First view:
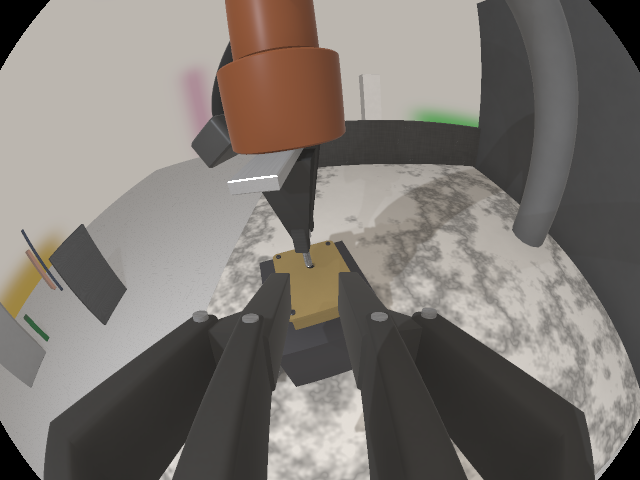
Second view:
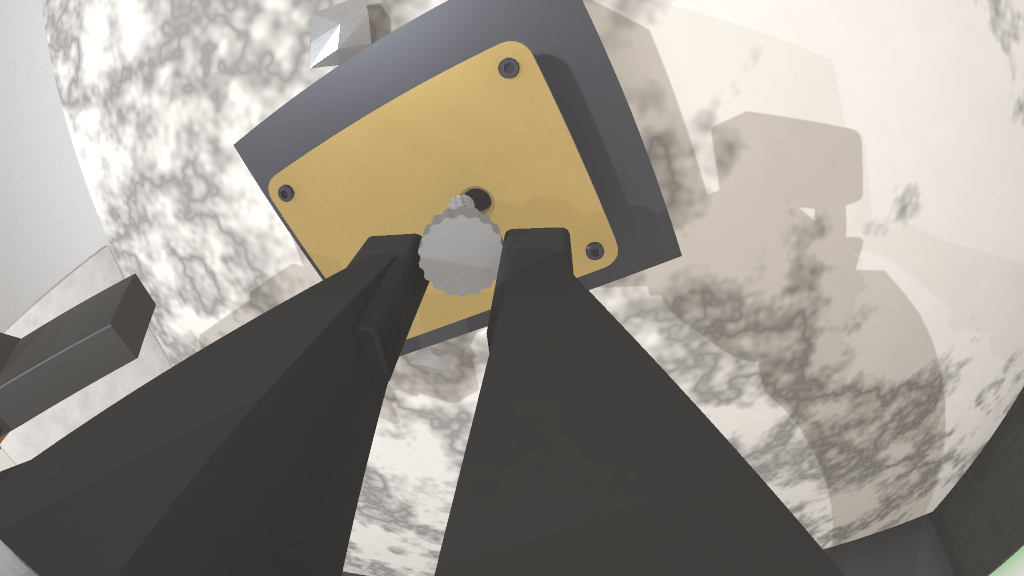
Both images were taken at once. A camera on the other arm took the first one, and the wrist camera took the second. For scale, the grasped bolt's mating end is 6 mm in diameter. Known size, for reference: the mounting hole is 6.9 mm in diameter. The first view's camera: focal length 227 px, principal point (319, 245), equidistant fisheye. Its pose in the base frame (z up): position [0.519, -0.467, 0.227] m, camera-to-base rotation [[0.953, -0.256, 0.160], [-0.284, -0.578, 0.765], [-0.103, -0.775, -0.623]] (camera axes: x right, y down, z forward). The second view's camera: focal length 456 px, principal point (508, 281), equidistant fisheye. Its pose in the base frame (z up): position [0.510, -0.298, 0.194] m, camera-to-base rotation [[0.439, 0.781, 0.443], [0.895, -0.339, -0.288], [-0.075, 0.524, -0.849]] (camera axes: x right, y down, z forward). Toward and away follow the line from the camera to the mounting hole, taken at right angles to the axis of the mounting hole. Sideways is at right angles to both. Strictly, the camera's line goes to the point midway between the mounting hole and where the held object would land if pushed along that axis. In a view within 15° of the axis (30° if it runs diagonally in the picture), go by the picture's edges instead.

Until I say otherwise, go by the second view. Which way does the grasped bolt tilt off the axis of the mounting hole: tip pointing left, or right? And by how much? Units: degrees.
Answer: Left, 7°
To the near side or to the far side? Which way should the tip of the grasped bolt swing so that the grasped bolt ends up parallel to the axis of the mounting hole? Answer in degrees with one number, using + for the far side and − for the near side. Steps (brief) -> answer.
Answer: Tip at (461, 206)
30 mm back along its center line: (461, 255)
If it were straight, that would be at (432, 274)
The difference has a component of 25.9 px to the near side
At about 5.1 px/mm, that's 25.9 / 5.1 = 5.1 mm
Its back end leans asin(5.1 / 30) = 10° that way, so its tip points to the far side
Answer: -10
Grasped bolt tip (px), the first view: (309, 265)
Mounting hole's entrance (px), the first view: (310, 264)
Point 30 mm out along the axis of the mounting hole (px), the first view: (305, 236)
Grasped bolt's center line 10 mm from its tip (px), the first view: (306, 254)
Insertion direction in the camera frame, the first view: [0.10, 0.78, 0.62]
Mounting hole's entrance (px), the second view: (476, 203)
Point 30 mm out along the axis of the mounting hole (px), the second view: (452, 268)
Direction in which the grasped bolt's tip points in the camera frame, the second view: [-0.10, -0.42, 0.90]
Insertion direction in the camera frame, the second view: [0.07, -0.52, 0.85]
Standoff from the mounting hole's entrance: 2.5 mm
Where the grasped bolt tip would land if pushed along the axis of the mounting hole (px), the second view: (463, 202)
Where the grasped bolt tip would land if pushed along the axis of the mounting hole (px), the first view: (309, 267)
